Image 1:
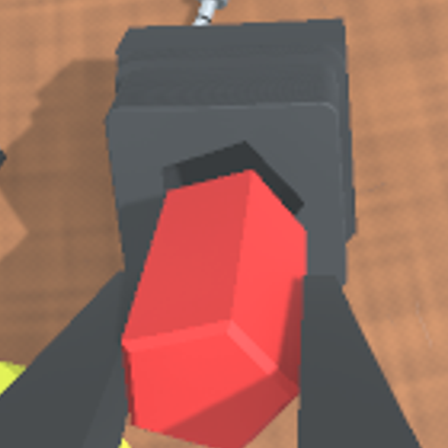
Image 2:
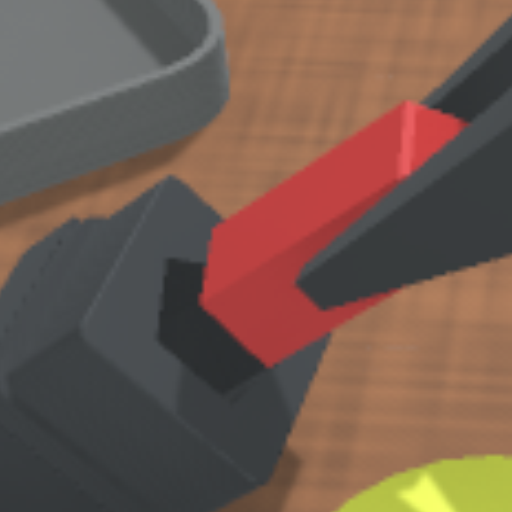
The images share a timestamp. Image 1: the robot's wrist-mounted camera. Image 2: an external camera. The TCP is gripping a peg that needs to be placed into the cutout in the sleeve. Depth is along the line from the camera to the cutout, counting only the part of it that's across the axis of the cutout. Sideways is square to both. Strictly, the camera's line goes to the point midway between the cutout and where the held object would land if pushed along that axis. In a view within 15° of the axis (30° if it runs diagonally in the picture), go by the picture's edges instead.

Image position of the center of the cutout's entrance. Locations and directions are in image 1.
(227, 205)
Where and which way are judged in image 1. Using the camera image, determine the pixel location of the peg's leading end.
(231, 227)
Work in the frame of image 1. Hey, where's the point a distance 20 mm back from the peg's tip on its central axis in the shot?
(221, 287)
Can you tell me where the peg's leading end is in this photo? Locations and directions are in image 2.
(252, 298)
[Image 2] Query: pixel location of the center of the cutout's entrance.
(217, 326)
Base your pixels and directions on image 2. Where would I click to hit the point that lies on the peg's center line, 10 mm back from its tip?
(292, 273)
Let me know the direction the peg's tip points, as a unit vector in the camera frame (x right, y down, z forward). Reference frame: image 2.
[-0.72, 0.41, 0.57]
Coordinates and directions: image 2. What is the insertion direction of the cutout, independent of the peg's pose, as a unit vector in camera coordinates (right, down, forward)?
[-0.72, 0.41, 0.57]
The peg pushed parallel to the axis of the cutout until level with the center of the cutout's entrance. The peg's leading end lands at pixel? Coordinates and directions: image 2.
(218, 319)
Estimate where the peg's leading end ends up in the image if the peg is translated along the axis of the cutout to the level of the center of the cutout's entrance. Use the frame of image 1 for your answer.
(235, 204)
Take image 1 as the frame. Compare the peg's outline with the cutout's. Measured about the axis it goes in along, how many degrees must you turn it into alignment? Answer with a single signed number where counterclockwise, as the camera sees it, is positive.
+3 degrees
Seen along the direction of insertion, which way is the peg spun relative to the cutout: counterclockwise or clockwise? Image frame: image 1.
It's spun clockwise.
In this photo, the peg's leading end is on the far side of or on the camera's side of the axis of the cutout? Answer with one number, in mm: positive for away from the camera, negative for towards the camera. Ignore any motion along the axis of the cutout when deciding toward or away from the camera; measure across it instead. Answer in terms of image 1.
-1
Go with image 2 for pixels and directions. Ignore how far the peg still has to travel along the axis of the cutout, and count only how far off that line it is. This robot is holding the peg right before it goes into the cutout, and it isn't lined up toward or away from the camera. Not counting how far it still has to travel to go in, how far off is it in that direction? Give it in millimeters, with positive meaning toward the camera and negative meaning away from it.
-1 mm
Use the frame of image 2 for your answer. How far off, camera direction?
1 mm too far from the camera.
